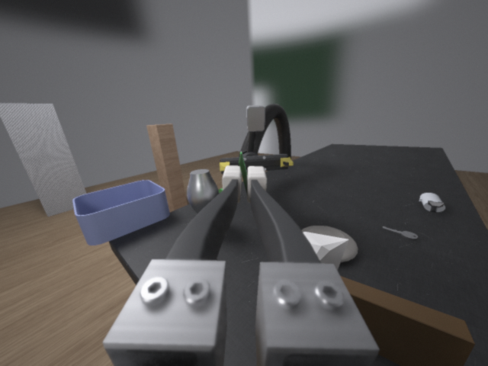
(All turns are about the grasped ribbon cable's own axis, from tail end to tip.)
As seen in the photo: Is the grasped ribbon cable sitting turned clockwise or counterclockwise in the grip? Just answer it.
Counterclockwise
